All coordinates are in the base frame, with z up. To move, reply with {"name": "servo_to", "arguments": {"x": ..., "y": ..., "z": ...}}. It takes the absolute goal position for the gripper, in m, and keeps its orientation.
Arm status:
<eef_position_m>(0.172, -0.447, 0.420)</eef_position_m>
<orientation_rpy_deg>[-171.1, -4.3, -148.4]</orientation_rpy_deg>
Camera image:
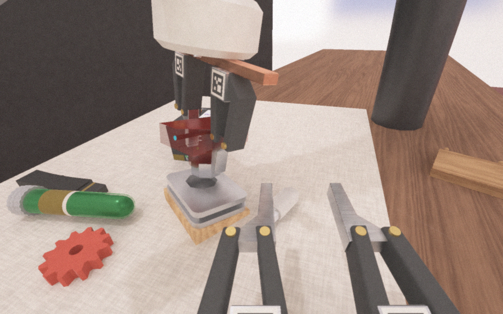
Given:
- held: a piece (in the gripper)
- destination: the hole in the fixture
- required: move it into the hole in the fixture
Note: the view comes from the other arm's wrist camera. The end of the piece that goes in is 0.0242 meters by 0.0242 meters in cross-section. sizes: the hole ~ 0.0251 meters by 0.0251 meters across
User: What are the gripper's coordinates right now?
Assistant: (0.172, -0.447, 0.420)
